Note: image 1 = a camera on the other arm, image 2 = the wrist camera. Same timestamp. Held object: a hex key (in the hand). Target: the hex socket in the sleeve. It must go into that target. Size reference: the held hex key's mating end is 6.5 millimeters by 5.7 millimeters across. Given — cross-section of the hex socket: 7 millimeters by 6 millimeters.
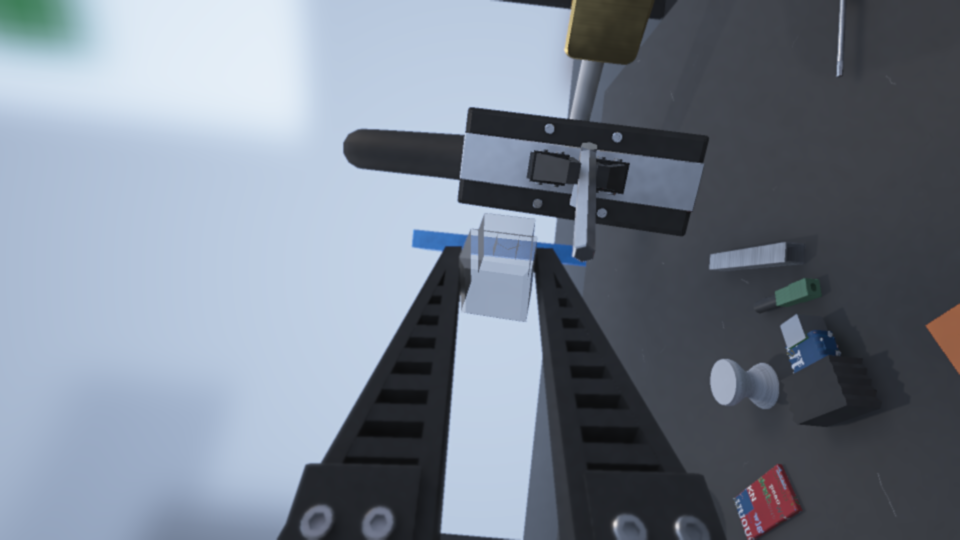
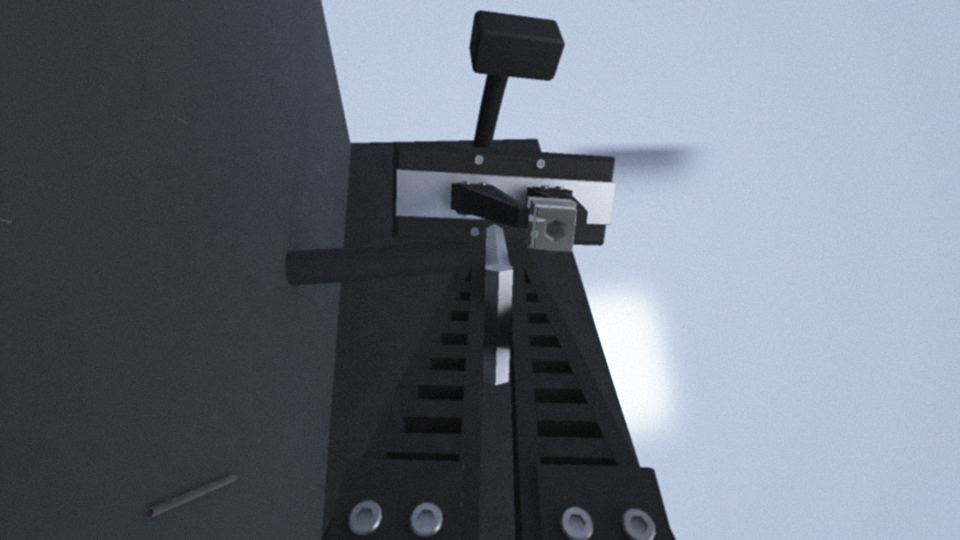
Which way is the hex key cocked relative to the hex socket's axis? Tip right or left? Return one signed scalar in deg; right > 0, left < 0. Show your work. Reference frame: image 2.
Tip at [494, 233]
50 mm back along its center line: [497, 267]
If it were straight, that would be at [496, 267]
The difference has a component of 1.1 px right
At about 4.15 px/mm, that's 1.1 / 4.15 = 0.3 mm
Its back end leans asin(0.3 / 50) = 0° that way
Answer: 0

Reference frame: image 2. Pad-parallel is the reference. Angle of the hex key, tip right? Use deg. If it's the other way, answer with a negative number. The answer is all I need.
0

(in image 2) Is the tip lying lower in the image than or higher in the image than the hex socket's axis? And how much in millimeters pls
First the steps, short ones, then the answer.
Tip at [494, 233], hex socket at [555, 229]
Gap along the axis ≈ 0.1 mm
Pushed straight in, it lands at [494, 232]
Its miss has a component of 3.3 px toward the bottom of the picture
Scale that way ≈ 2.83 px/mm
Offset = 3.3 / 2.83 = 1.2 mm
Answer: lower, 1.2 mm

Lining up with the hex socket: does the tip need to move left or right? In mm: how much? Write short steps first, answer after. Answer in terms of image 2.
Tip at [494, 233], hex socket at [555, 229]
Gap along the axis ≈ 0.1 mm
Pushed straight in, it lands at [494, 232]
Its miss has a component of 60.6 px left
Scale that way ≈ 2.86 px/mm
Offset = 60.6 / 2.86 = 21.2 mm
Answer: right, 21.2 mm
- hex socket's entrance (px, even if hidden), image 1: [508, 237]
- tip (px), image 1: [583, 254]
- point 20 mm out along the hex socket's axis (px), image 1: [518, 200]
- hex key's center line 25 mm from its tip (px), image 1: [585, 206]
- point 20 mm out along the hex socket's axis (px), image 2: [564, 240]
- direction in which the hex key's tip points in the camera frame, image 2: [0.02, -0.25, 0.97]
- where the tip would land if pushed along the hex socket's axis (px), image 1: [583, 254]

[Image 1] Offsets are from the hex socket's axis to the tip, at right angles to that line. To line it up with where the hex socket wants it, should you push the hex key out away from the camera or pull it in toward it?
Pull in

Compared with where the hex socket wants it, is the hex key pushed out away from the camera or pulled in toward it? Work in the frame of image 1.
Pushed out
